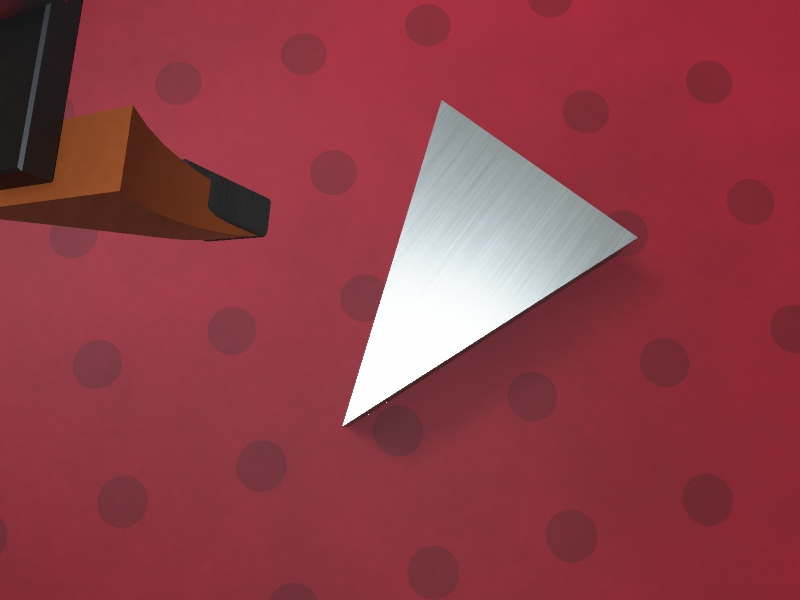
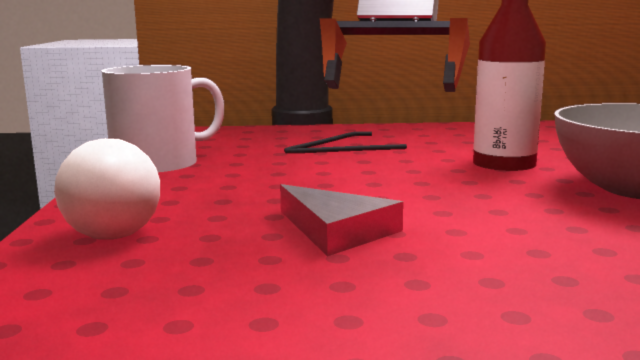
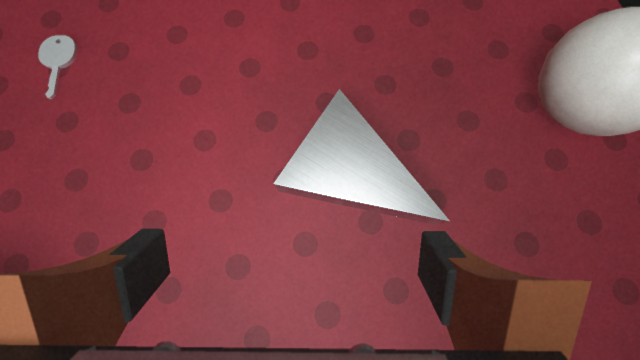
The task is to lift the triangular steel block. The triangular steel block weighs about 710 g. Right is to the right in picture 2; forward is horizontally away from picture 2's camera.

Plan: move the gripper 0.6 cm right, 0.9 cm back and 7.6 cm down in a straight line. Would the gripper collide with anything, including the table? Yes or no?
No
